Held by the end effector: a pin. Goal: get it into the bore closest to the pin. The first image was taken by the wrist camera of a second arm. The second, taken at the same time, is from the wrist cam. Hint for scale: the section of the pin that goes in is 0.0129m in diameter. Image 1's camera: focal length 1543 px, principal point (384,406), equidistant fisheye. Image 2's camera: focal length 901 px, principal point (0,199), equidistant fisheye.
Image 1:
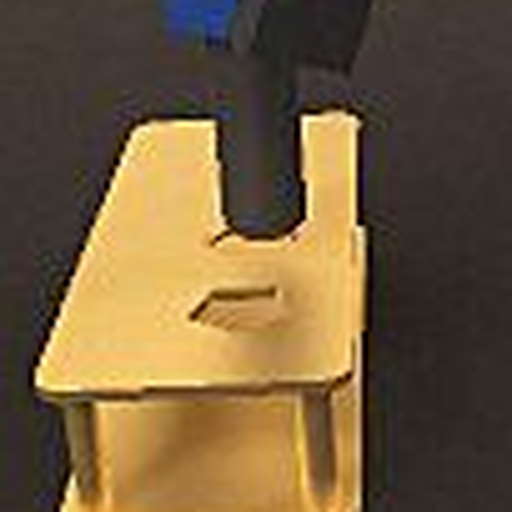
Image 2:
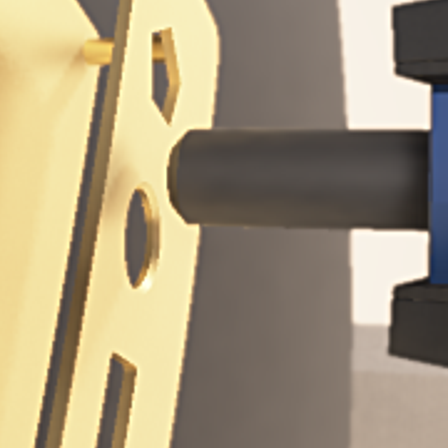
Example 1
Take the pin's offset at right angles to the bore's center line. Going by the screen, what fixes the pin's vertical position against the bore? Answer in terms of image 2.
Bring it lower
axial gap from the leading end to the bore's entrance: 4.5 mm
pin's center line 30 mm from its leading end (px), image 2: (400,180)
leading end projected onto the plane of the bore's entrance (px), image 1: (267,256)
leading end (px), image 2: (176,176)
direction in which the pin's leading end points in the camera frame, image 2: [-0.88, -0.02, 0.47]
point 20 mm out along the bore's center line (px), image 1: (242,118)
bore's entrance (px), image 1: (252,237)
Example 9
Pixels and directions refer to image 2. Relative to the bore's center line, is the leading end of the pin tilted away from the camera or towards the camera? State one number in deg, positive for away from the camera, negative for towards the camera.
0.0
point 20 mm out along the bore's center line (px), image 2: (288,243)
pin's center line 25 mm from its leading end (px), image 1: (253,74)
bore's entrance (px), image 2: (143,238)
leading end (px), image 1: (265,230)
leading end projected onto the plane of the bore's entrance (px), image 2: (144,176)
